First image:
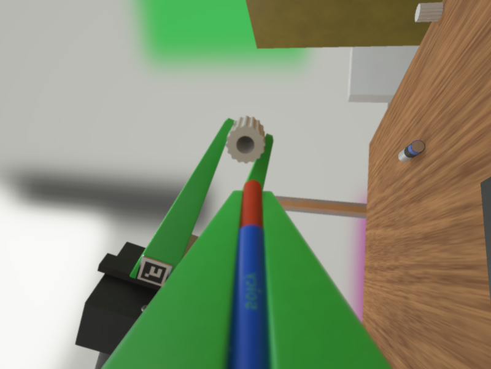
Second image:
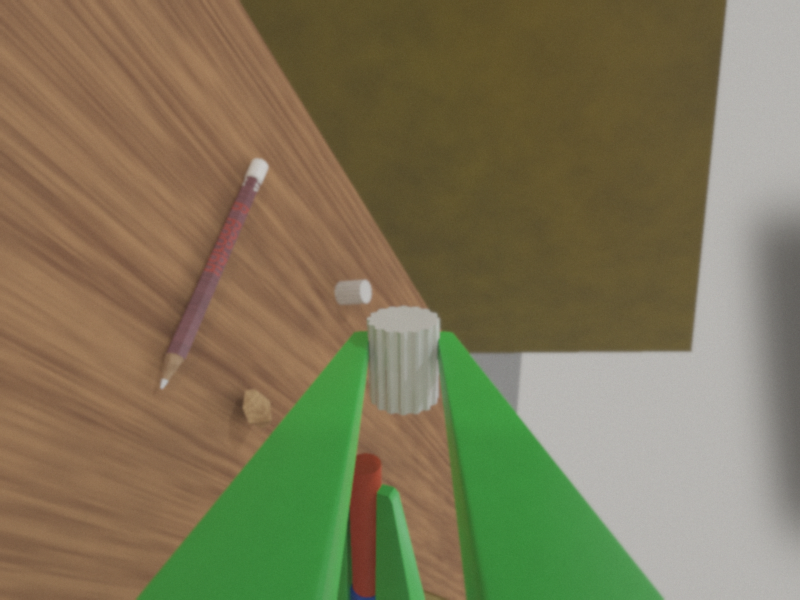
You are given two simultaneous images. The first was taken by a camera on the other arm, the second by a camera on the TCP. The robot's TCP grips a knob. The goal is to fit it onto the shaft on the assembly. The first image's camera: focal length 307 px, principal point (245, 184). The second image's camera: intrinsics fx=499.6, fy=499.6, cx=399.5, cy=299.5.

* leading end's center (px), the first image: (245, 144)
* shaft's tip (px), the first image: (252, 188)
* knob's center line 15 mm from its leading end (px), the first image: (246, 136)
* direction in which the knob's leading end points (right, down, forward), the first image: [-0.05, 0.40, -0.92]
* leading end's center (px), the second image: (404, 396)
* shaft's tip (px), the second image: (364, 463)
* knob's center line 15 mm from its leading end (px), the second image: (403, 342)
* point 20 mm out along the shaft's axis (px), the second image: (362, 389)
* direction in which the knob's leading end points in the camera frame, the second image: [0.01, 0.94, 0.33]
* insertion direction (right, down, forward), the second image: [0.00, 0.94, 0.35]
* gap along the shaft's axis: 10 mm
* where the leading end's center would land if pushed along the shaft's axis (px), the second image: (403, 428)
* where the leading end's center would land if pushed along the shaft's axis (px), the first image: (244, 151)
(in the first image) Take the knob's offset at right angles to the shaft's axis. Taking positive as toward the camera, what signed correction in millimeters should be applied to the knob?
-16 mm
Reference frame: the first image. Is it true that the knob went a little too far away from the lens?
No
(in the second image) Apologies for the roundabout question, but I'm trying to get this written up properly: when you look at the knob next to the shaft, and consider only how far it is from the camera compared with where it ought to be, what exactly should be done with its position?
Move it closer to the camera
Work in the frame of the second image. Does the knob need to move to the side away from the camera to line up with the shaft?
No
